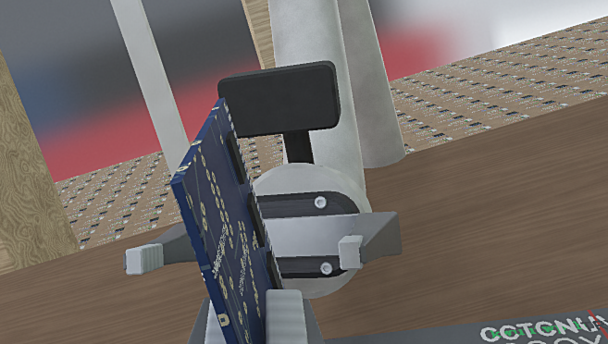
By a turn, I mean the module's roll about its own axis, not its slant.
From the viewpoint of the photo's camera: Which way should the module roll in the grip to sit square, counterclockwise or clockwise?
Clockwise
